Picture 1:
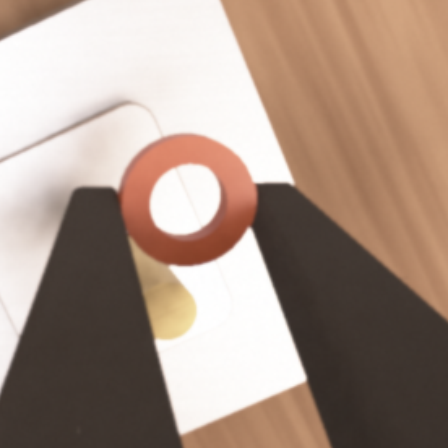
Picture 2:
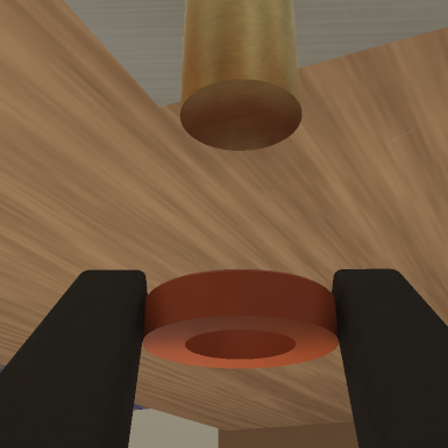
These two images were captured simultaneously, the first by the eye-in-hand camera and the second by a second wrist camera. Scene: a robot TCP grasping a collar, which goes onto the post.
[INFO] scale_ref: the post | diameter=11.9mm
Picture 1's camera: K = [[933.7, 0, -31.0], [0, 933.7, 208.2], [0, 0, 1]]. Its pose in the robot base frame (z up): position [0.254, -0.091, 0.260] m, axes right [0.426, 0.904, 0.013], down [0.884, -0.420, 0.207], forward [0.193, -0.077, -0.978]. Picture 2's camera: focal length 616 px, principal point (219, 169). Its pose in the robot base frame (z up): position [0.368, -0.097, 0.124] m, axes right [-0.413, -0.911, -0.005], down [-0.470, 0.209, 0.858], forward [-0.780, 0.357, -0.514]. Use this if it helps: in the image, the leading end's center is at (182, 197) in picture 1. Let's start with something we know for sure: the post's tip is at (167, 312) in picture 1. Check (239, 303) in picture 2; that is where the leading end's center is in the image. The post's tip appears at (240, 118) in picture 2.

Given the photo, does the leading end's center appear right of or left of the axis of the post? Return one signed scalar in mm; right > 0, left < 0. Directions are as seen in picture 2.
-0.4

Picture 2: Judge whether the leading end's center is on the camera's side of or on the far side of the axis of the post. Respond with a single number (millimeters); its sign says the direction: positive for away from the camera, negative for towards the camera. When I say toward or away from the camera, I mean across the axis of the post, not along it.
24.7
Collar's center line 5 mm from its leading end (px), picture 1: (189, 202)
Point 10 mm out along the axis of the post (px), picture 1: (179, 329)
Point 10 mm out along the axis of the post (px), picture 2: (242, 209)
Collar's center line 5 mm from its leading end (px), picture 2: (240, 343)
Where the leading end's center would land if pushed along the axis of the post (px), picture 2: (238, 227)
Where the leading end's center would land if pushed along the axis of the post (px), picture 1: (169, 186)

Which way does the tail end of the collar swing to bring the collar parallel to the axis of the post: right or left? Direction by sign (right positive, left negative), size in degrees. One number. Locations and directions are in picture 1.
0
